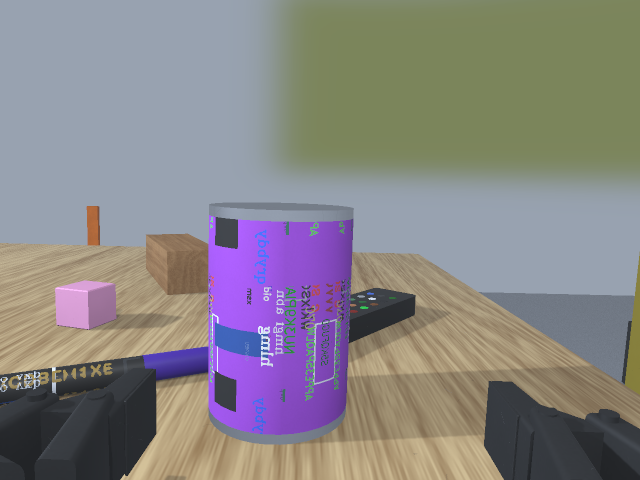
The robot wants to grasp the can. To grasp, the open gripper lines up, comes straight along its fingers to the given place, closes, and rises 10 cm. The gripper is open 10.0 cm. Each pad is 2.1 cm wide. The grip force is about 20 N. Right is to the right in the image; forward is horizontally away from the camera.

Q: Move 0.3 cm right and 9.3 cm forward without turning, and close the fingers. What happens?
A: A finger hits the can on the way in.
